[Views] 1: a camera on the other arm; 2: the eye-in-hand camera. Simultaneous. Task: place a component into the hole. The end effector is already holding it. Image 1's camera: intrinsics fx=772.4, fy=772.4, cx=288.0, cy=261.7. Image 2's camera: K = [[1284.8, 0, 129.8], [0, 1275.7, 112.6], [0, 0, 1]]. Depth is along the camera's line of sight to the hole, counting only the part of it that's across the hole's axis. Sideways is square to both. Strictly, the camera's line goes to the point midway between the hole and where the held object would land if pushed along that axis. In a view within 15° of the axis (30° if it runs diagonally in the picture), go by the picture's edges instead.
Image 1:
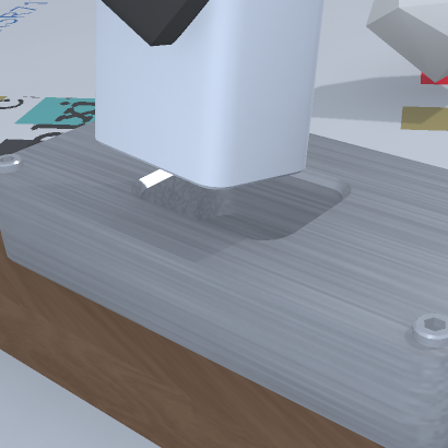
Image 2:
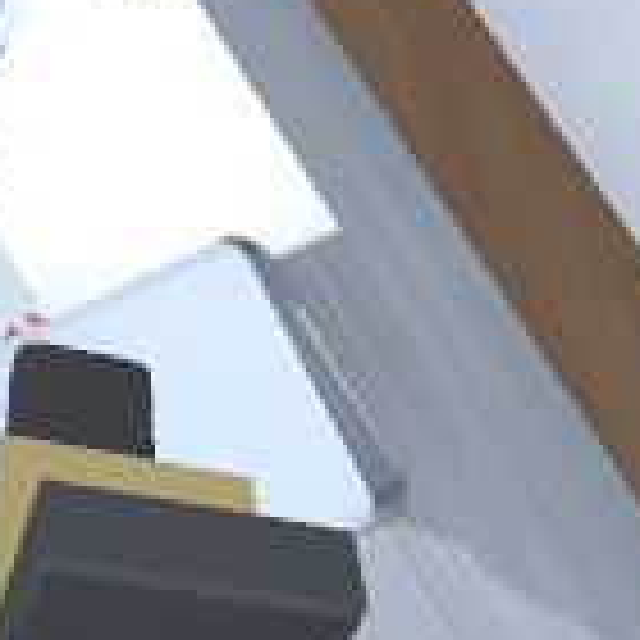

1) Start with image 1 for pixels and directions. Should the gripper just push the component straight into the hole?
Not yet. Swing the component's back end 8° left and 7° to the near side, pivoting on its leading end. Turn it 5° counterclockwise, as seen from its back end. Shift the component 7 mm right and 9 mm to the far side. Then slide it straight in.

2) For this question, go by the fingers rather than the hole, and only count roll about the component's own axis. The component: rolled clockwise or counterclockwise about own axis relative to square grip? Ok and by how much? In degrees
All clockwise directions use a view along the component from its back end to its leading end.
clockwise, 32°
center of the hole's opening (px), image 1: (239, 188)
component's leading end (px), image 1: (198, 155)
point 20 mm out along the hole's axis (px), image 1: (232, 89)
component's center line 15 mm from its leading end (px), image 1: (203, 69)
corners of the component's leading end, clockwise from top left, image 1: (91, 139), (187, 126), (309, 170), (213, 192)
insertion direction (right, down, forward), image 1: [0.03, 0.85, 0.53]
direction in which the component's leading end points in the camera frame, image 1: [-0.10, 0.91, 0.40]
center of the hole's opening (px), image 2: (261, 400)
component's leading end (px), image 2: (254, 394)
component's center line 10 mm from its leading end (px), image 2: (188, 432)
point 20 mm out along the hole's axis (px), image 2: (154, 466)
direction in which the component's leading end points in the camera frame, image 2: [0.78, -0.30, 0.55]
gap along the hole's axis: 11 mm
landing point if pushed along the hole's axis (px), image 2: (313, 358)
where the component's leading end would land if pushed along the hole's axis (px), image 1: (204, 212)
